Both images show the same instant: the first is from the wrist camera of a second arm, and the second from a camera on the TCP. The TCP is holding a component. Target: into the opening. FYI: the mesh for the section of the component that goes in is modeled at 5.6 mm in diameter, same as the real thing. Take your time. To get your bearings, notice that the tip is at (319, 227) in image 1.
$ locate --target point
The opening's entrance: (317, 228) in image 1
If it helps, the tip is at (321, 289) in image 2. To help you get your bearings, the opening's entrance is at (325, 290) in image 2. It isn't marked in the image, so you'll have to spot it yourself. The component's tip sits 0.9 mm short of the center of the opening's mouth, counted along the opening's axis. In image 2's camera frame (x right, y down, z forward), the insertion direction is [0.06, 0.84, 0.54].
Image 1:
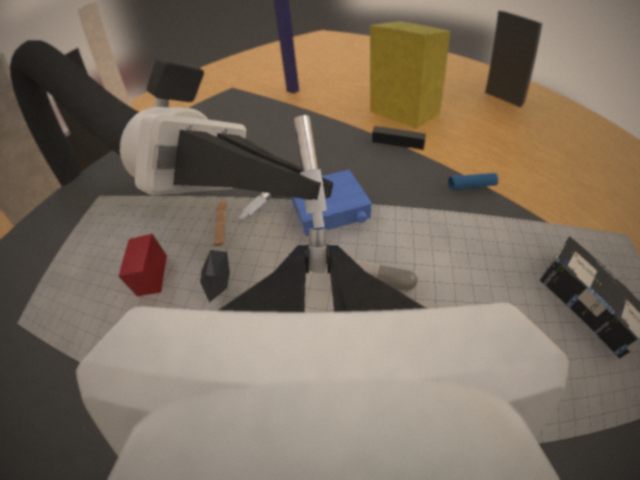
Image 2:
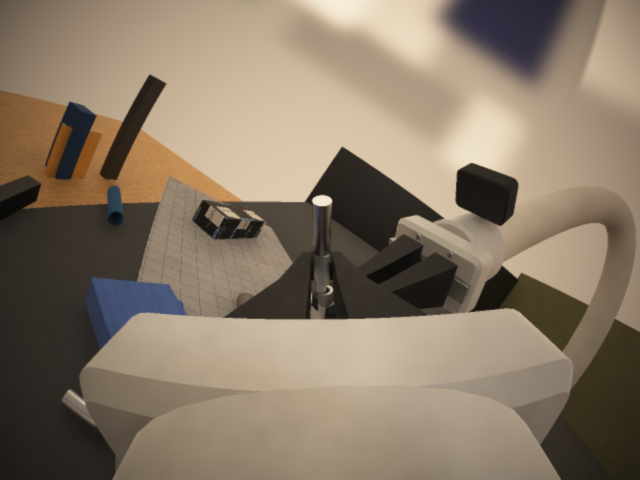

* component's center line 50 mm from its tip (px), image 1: (305, 139)
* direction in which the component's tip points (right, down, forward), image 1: [0.16, 0.98, 0.11]
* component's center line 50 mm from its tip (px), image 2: (322, 223)
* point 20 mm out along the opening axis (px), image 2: (323, 263)
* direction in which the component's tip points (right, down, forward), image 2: [0.00, 0.75, 0.66]
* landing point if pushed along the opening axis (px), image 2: (321, 290)
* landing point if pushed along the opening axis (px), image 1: (319, 228)
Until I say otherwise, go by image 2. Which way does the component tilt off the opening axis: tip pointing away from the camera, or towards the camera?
away
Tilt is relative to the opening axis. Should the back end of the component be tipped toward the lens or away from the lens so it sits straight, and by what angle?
Away from the lens, 9°
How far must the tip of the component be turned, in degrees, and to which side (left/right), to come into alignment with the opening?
3 degrees, right
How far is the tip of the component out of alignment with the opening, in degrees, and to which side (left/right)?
3 degrees, left
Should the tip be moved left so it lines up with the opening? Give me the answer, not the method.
no
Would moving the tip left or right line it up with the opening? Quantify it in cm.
right, 0.21 cm
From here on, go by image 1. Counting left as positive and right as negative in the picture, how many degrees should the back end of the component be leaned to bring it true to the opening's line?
-9°
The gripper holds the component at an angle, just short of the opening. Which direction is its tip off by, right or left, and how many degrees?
Right, 9 degrees
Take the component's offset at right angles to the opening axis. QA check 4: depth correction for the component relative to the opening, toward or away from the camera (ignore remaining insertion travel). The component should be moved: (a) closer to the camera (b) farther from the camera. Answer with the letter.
a
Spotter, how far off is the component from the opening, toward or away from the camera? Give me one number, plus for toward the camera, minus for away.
-1.9 mm
